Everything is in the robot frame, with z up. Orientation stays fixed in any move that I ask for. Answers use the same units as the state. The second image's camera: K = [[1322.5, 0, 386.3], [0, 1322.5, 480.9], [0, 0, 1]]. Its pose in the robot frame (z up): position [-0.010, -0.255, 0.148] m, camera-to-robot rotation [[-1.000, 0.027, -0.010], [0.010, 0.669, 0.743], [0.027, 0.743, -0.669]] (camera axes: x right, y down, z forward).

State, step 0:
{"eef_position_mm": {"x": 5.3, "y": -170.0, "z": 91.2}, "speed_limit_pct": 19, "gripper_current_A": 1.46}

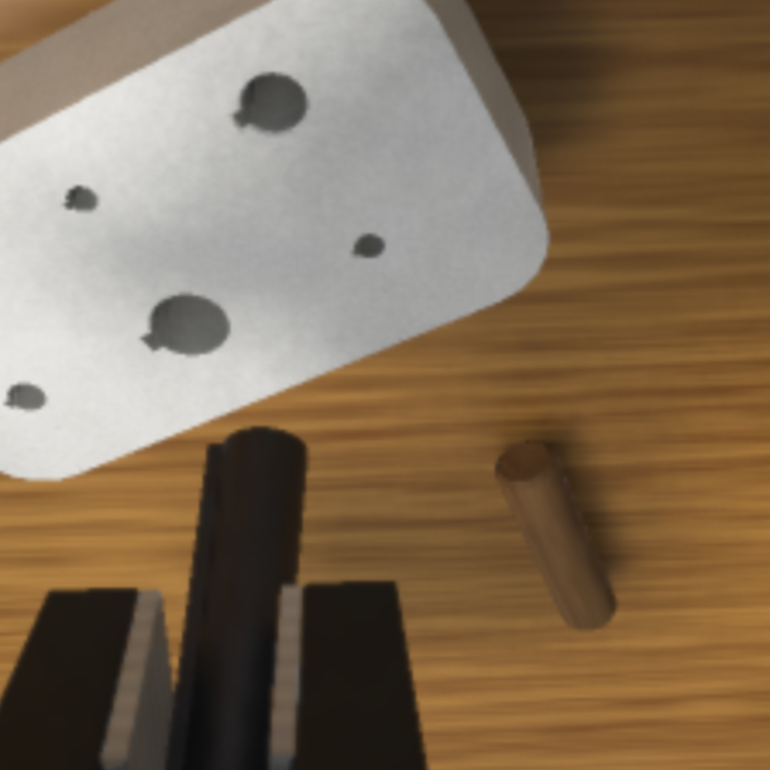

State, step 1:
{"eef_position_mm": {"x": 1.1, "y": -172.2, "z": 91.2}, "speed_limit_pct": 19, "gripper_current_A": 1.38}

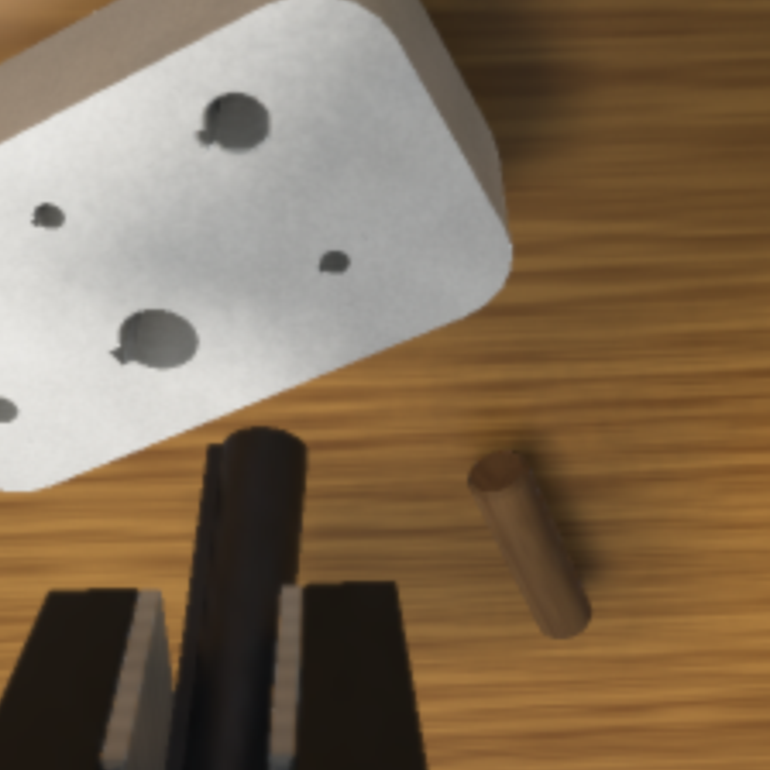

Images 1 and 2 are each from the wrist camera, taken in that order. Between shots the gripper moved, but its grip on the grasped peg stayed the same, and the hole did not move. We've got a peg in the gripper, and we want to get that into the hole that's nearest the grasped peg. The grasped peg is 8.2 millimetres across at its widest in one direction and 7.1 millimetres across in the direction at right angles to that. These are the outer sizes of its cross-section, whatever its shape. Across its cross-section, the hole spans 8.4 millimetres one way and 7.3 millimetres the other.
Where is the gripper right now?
{"x": 1.1, "y": -172.2, "z": 91.2}
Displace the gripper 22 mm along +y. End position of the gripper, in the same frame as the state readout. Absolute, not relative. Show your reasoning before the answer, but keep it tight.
Now at {"x": 1.1, "y": -172.2, "z": 91.2}
Move by {"x": 0.0, "y": 22.0, "z": 0.0}
x: 1.1 + 0.0 = 1.1
y: -172.2 + 22.0 = -150.2
z: 91.2 + 0.0 = 91.2
So: {"x": 1.1, "y": -150.2, "z": 91.2}
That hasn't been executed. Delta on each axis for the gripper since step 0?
{"x": -4.2, "y": -2.2, "z": 0.0}
